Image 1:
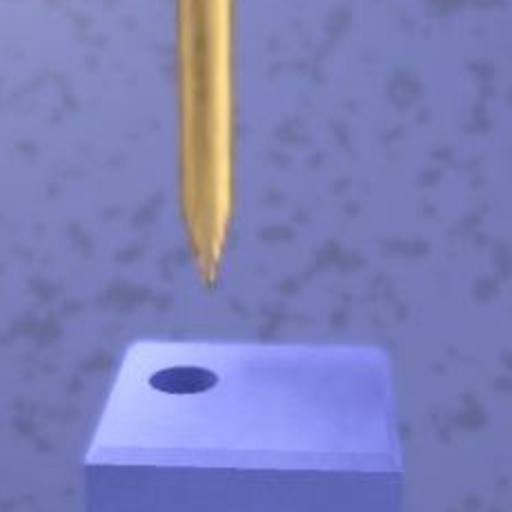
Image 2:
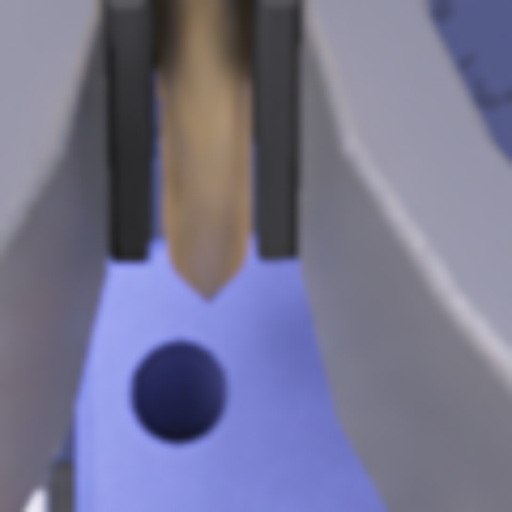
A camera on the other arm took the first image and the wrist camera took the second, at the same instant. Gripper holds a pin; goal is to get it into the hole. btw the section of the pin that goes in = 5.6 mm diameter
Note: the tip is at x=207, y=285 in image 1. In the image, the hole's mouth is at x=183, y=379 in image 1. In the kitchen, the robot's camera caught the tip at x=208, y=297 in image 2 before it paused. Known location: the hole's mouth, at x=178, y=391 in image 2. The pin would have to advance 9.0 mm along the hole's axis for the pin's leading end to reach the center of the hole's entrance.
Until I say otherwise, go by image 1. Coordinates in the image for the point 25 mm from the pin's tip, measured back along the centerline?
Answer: x=205, y=35

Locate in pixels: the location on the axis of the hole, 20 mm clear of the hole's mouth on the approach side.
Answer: x=179, y=190

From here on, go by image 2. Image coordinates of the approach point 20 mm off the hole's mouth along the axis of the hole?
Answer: x=175, y=306

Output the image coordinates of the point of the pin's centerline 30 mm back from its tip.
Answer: x=205, y=100

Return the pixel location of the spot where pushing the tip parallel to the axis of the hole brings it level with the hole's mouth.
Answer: x=208, y=335

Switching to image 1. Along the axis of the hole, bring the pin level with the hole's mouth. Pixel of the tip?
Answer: x=208, y=365

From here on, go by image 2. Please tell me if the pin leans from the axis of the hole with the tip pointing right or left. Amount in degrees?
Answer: 0 deg

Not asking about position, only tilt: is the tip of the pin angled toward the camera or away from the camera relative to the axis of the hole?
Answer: Toward

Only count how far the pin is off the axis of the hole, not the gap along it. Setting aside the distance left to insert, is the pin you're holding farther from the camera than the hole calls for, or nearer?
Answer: Farther

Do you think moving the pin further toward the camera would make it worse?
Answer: No

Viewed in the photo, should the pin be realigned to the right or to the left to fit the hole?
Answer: Left

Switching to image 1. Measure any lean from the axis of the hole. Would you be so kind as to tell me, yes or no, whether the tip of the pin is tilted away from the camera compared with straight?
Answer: No
